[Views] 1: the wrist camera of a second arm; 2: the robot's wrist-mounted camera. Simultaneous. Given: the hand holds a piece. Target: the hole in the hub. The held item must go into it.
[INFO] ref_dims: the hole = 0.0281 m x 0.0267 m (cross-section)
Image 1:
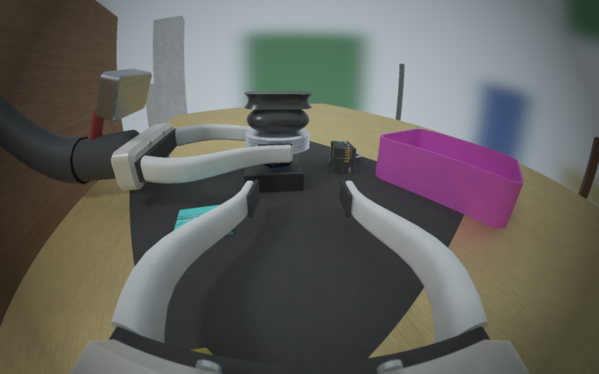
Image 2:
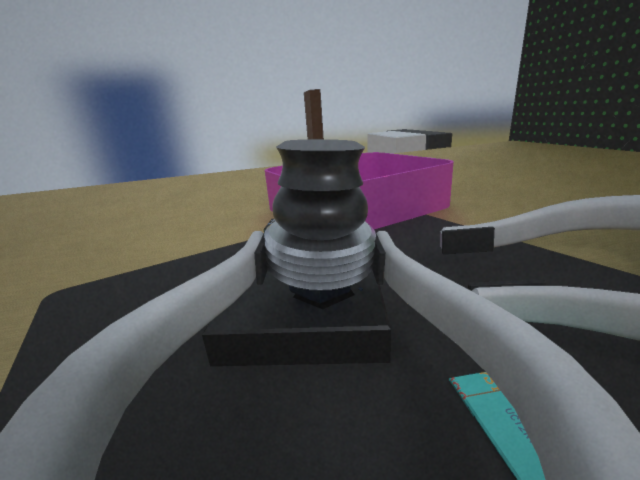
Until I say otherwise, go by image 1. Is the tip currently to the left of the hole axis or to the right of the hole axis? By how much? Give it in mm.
right, 1.3 mm
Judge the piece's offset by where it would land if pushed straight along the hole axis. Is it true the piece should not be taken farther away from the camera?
Yes
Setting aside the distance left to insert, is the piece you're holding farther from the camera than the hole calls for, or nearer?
Farther
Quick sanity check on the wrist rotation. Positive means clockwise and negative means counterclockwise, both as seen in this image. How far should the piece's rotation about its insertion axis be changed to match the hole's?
2.8°
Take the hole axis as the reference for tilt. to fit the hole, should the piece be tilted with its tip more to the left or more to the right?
right
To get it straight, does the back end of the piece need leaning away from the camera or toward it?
Away from the camera
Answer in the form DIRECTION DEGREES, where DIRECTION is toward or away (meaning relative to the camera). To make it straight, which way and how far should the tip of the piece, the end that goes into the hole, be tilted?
toward 4.4
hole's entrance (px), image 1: [276, 162]
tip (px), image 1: [277, 161]
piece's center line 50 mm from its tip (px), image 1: [278, 107]
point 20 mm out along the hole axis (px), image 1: [275, 141]
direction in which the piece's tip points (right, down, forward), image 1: [-0.04, 0.87, 0.50]
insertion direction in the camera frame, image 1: [-0.01, 0.90, 0.43]
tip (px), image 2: [319, 287]
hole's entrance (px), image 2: [324, 290]
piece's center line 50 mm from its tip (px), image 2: [320, 179]
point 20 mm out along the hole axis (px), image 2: [320, 251]
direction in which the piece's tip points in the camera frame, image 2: [0.00, 0.93, 0.36]
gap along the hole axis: 1.0 mm
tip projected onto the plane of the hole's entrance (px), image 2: [319, 289]
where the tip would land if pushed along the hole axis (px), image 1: [277, 162]
